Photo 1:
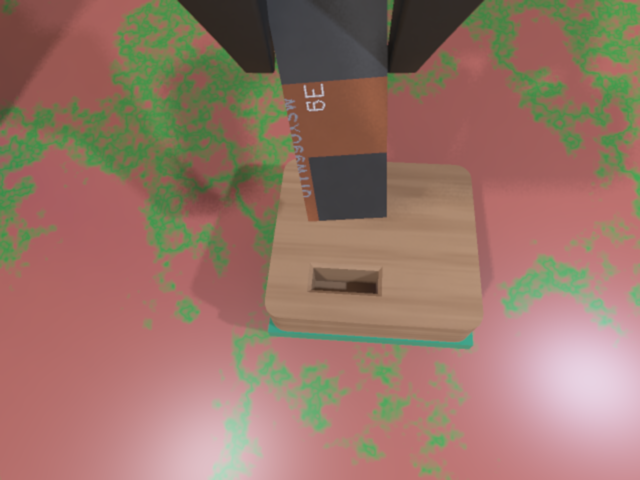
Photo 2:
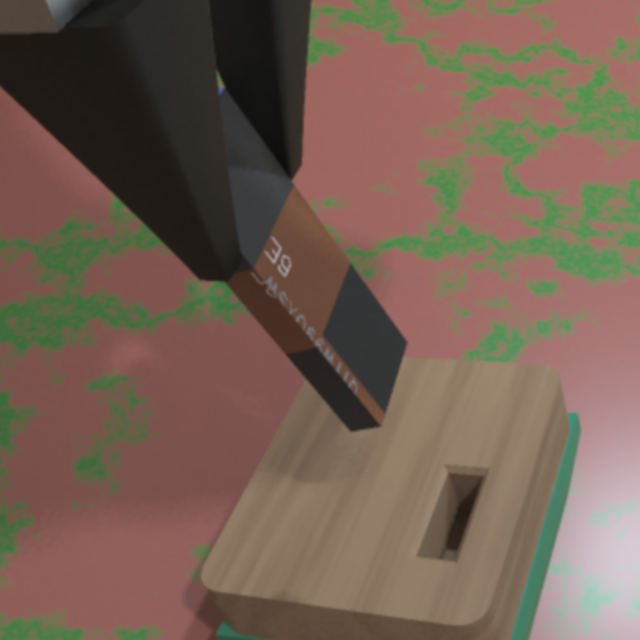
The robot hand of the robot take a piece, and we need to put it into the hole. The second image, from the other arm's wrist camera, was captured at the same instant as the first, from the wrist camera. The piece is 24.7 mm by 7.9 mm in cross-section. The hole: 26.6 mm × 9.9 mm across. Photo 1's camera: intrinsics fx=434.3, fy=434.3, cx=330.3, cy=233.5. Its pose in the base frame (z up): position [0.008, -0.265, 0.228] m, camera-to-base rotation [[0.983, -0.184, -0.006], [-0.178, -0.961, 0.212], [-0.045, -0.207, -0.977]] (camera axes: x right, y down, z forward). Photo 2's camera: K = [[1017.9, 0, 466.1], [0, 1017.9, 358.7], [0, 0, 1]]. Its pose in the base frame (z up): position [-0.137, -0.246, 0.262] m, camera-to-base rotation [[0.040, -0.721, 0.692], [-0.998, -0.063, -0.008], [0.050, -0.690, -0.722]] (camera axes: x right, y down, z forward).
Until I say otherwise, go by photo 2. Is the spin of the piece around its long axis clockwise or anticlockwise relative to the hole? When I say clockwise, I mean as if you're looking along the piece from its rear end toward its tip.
anticlockwise
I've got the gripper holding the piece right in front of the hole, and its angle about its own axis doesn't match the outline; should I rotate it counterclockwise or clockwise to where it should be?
Rotate it 4° clockwise.
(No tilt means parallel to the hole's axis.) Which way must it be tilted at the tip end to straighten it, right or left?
left
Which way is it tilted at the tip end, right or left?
right
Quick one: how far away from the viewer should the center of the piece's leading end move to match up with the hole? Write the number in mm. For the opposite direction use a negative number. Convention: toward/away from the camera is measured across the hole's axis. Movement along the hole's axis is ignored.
-3.8
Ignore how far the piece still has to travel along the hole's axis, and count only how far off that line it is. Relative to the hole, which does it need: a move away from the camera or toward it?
toward
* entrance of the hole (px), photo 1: (345, 279)
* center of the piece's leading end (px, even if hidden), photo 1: (347, 211)
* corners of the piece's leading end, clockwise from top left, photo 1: (311, 206), (383, 202), (385, 217), (310, 221)
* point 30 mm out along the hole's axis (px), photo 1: (345, 246)
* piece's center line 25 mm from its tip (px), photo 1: (341, 148)
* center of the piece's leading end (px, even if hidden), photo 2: (381, 387)
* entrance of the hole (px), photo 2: (449, 511)
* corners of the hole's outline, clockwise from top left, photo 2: (446, 468), (483, 472), (452, 557), (414, 553)
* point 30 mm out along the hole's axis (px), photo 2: (421, 428)
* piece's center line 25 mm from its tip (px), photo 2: (321, 310)
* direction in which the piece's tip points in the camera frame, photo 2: [0.44, 0.65, 0.61]
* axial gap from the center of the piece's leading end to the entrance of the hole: 42.3 mm
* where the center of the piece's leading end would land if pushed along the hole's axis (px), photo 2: (425, 508)
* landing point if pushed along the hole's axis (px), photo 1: (346, 264)
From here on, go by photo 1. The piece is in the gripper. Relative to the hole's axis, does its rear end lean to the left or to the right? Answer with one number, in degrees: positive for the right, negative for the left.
-4
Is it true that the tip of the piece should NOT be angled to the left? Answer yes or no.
no
